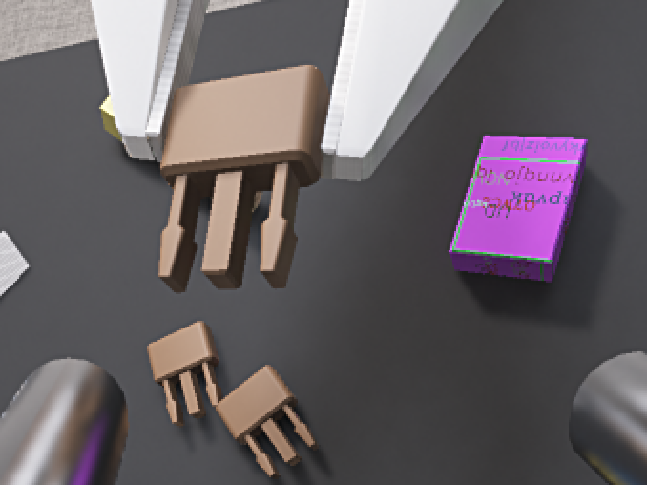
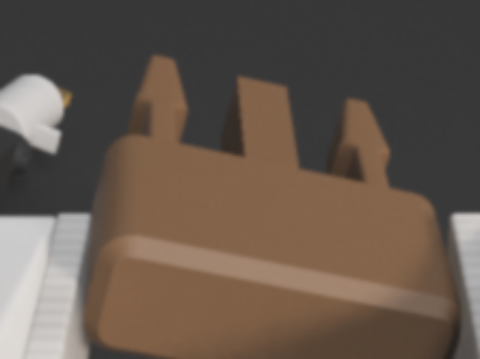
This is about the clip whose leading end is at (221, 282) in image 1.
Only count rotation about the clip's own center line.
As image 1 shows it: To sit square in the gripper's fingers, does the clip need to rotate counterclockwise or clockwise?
clockwise
